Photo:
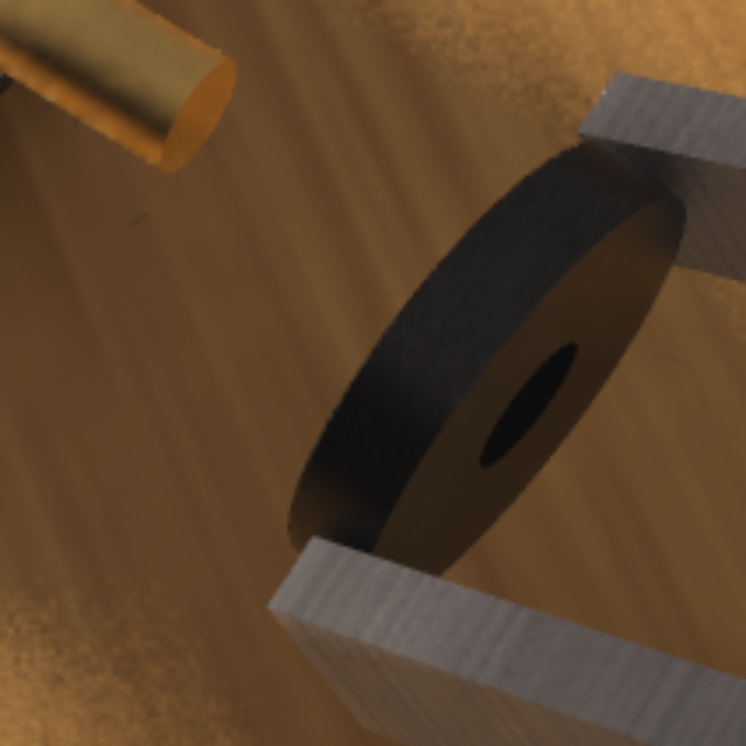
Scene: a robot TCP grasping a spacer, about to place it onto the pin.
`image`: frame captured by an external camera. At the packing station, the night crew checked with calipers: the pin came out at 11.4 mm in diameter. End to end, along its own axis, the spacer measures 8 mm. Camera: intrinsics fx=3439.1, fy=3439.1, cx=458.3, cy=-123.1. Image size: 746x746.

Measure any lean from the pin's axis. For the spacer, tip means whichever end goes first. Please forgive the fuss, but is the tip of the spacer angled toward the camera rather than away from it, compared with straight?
No
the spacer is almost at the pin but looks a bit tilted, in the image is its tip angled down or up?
its tip is angled up.
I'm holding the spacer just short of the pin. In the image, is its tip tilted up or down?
Up
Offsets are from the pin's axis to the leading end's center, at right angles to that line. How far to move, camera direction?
1.8 mm toward the camera.
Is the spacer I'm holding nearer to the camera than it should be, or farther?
It's farther than it should be.
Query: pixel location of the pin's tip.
(199, 116)
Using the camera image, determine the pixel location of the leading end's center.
(452, 345)
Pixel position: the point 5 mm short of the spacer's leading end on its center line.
(497, 381)
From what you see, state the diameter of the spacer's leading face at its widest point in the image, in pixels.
510
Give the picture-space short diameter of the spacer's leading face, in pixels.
119
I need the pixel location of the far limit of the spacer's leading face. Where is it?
(500, 374)
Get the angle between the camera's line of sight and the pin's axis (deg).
73
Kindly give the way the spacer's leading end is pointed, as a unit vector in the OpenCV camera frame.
[-0.77, -0.56, 0.31]
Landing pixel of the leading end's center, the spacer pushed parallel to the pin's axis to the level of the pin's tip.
(172, 171)
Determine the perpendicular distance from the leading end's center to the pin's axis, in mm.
5.6
